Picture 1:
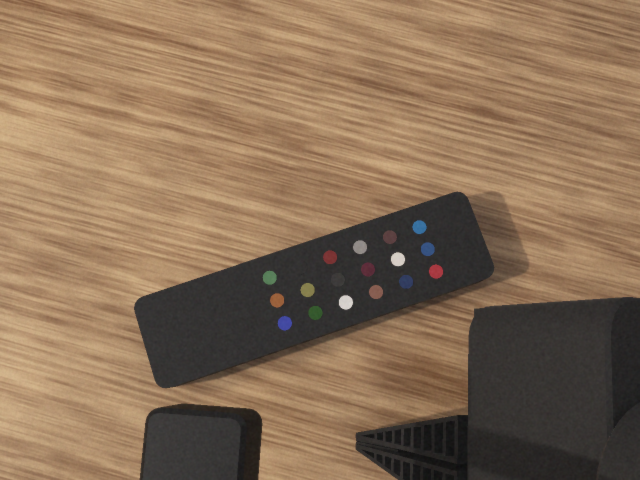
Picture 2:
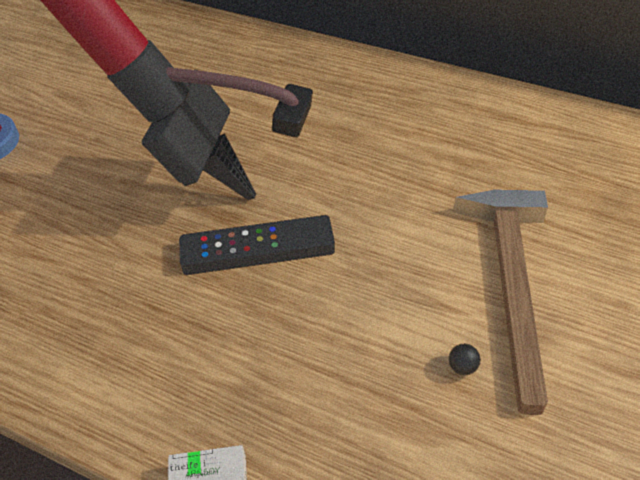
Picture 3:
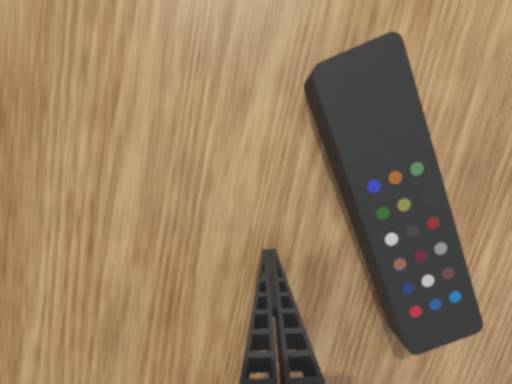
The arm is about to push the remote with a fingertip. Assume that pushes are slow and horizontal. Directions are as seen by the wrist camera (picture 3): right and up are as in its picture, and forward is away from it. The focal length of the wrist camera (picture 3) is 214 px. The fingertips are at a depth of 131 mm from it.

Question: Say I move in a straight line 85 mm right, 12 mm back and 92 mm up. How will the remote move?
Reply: It slides, and turns clockwise by about 35° (seen from above).

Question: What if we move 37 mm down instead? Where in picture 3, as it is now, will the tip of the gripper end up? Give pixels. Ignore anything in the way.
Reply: (268, 314)

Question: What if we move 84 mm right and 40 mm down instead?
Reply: (406, 319)

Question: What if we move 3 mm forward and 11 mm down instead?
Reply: (268, 269)
